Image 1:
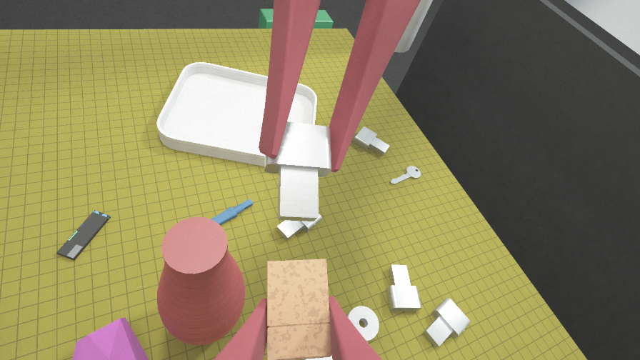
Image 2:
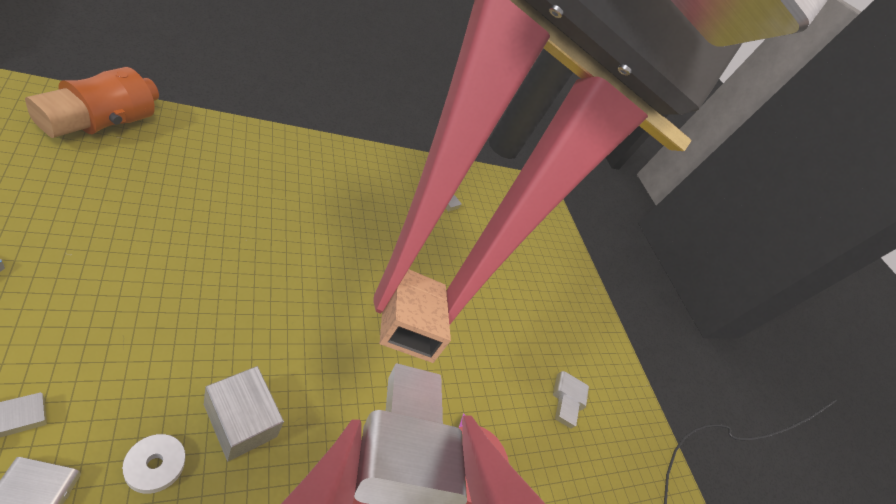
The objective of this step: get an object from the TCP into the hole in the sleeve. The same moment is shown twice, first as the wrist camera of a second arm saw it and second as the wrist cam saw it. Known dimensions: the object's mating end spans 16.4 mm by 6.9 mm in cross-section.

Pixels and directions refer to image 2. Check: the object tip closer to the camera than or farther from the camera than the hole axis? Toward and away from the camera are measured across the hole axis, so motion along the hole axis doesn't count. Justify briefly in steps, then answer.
Image 2: tip at [414, 375], hole at [415, 342]
Image 1: tip at [297, 219], hole at [296, 262]
Let g be the gap along the axis, d the offset away from image 2's camera, and s the offset to the right in image 2
s ≈ -0.2 mm
In image 2 it looks 11.0 mm out along the axis: 0.71 g + 0.71 d = 11.0
In image 1 it looks 17.7 mm out along the axis: 0.99 g - 0.1 d + 0.06 s = 17.7
Solving: g = 17.7 mm, d = -2.2 mm
Final answer: Closer
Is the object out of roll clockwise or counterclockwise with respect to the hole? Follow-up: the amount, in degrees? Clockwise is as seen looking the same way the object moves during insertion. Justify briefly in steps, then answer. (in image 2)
Across its tip, its midline runs from [393, 369] to [436, 380]
Matched to the hole, that would run from [394, 367] to [434, 382]
So it's rolled about 8° counterclockwise
Final answer: Counterclockwise, 8 degrees
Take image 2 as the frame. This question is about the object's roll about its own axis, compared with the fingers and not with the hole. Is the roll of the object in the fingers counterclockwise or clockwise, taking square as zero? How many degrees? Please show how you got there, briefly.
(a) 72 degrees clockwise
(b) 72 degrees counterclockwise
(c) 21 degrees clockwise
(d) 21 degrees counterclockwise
Across its tip, its midline runs from [393, 369] to [436, 380]
Square in the fingers, that would run from [391, 375] to [437, 375]
So it's rolled about 21° clockwise
Final answer: c
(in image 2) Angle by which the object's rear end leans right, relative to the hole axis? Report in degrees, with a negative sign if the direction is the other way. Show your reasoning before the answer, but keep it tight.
Tip at [414, 375]
30 mm back along its center line: [412, 454]
If it were straight, that would be at [415, 456]
The difference has a component of 2.5 px left
At about 3.5 px/mm, that's 2.5 / 3.5 = 0.7 mm
Its rear end leans asin(0.7 / 30) = 1° that way, so its tip points right
Final answer: -1
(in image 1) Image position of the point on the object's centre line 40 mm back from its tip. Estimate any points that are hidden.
[298, 134]
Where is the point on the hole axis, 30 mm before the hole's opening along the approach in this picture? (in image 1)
[294, 192]
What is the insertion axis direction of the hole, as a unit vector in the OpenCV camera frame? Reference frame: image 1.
[0.06, 0.94, -0.35]
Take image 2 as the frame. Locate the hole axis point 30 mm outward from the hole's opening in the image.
[415, 409]
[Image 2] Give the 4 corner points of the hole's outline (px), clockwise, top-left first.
[399, 327], [440, 343], [430, 356], [389, 341]
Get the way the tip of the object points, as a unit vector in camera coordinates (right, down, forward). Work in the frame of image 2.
[-0.04, -0.54, 0.84]
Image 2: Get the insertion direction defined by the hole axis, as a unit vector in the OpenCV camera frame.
[-0.07, -0.56, 0.83]
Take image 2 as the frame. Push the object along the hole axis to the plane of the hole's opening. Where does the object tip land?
[414, 338]
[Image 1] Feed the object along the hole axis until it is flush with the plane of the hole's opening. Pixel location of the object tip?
[299, 261]
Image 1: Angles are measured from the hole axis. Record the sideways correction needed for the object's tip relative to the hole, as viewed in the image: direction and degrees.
Right, 2°
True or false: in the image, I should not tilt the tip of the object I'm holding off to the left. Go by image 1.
True
